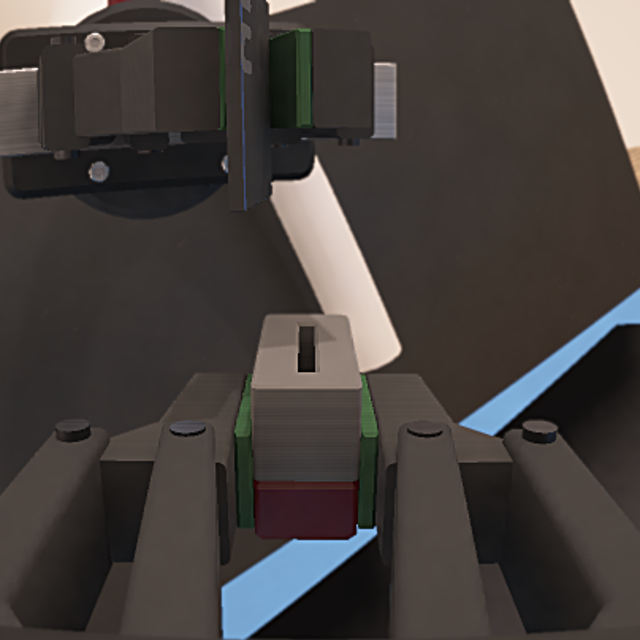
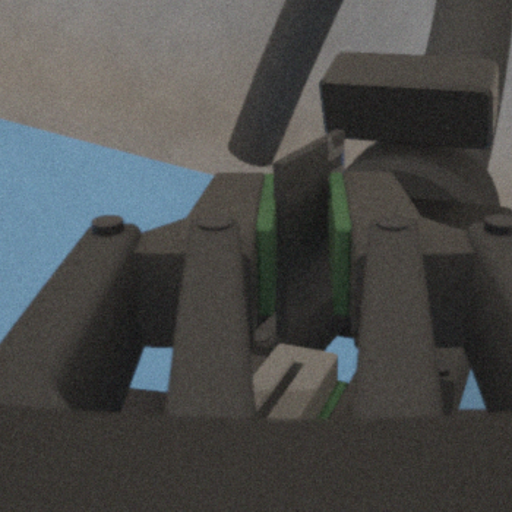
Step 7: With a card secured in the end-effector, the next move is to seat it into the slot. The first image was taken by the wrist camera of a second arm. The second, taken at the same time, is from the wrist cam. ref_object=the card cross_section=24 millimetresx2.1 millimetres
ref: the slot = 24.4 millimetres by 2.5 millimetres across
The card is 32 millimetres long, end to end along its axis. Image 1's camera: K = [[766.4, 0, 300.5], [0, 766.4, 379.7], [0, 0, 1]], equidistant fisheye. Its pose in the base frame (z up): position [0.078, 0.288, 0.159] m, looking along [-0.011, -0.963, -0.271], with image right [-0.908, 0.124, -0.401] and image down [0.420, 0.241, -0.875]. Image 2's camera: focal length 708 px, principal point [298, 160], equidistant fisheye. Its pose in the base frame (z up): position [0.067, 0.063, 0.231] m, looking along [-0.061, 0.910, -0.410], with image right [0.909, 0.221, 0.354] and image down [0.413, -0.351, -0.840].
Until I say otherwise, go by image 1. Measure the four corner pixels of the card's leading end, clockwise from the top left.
[228, 212], [259, 196], [272, 195], [244, 211]
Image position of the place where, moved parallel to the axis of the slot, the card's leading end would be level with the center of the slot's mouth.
[254, 340]
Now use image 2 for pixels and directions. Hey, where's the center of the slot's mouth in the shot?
[278, 389]
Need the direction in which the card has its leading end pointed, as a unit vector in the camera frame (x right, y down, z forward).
[0.00, 0.96, 0.28]
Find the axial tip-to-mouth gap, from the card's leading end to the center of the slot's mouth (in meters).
0.021 m
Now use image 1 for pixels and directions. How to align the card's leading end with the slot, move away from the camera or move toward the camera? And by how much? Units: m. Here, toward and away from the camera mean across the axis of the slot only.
Toward, 0.003 m
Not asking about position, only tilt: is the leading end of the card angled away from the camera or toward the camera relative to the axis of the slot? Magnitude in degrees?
Toward, 1 degree
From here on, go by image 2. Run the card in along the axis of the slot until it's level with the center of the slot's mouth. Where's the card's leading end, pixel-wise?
[311, 402]
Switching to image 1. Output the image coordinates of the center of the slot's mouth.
[306, 344]
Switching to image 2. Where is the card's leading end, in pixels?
[311, 309]
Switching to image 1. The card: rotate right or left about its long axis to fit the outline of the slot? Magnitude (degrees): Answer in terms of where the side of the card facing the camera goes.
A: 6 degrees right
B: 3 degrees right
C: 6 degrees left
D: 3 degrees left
A
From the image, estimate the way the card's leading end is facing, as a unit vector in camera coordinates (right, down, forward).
[0.01, 0.95, 0.32]
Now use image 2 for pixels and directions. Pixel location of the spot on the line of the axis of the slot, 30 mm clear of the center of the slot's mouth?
[275, 257]
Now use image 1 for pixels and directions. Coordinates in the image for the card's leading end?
[252, 203]
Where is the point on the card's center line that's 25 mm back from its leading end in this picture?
[249, 35]
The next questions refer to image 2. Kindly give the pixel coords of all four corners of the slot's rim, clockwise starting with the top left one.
[294, 359], [304, 361], [261, 422], [249, 419]
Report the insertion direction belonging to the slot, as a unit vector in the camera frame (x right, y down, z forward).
[0.01, 0.96, 0.26]
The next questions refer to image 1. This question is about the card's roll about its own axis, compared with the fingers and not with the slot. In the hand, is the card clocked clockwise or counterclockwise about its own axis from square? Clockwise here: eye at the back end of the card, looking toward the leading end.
Clockwise
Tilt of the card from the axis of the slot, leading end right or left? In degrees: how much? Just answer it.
Right, 1 degree
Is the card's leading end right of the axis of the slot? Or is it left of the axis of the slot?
Left
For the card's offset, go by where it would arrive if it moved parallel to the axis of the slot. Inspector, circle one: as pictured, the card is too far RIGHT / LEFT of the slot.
Left
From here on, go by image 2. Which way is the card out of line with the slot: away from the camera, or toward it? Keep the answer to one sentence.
It is out of line toward the camera.
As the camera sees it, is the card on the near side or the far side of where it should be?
the near side
